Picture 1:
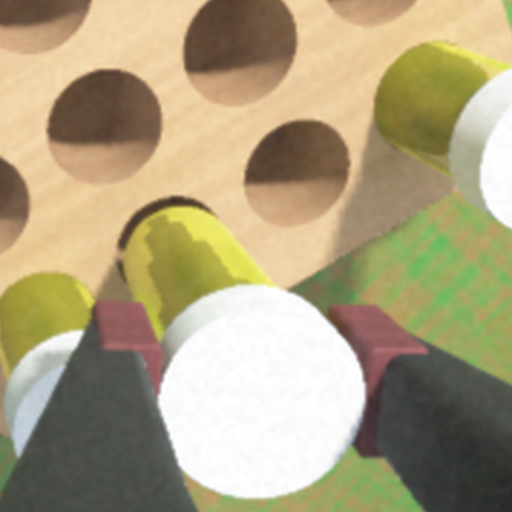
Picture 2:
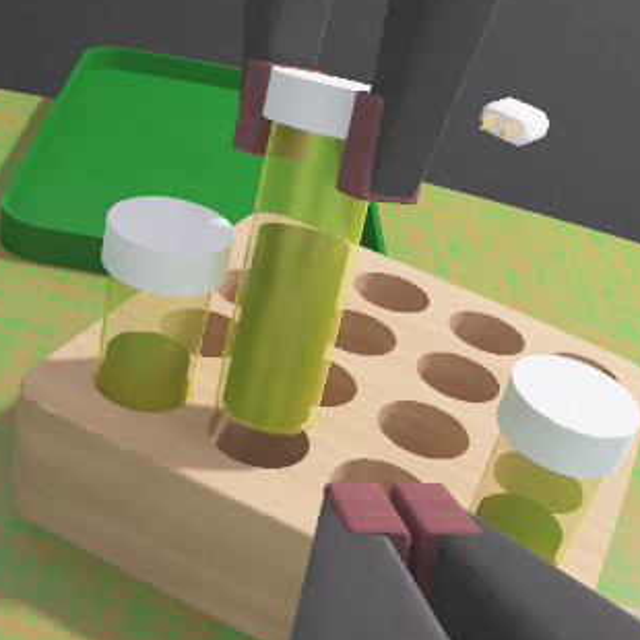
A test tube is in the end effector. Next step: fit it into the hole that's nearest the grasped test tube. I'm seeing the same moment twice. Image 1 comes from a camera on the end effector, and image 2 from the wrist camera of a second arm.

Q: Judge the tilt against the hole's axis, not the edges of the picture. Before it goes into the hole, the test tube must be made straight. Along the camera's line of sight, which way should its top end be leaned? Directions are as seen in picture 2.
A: Toward the camera
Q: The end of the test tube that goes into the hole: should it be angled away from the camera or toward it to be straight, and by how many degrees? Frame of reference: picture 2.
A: Away from the camera, 13°
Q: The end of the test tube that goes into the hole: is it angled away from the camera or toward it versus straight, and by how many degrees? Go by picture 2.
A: Toward the camera, 13°
